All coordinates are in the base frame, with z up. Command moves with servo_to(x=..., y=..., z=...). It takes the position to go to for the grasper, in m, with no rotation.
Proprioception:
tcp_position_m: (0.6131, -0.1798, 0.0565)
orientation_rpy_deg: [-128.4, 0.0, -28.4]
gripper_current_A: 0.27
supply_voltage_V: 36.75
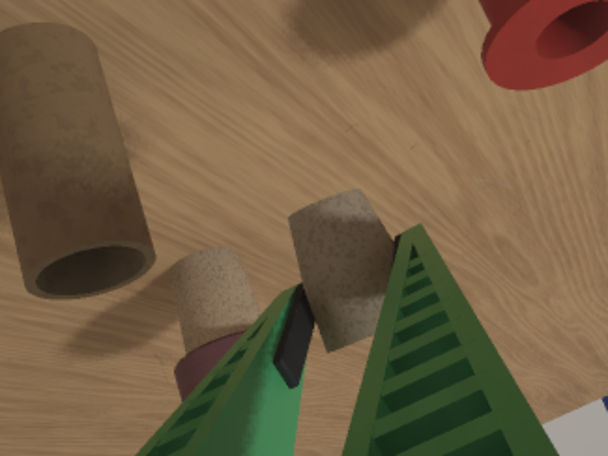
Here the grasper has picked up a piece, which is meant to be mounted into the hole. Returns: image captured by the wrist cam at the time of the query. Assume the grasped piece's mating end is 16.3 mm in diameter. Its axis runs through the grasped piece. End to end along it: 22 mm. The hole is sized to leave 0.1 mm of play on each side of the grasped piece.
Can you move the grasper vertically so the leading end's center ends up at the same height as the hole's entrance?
servo_to(x=0.6131, y=-0.1798, z=0.0529)
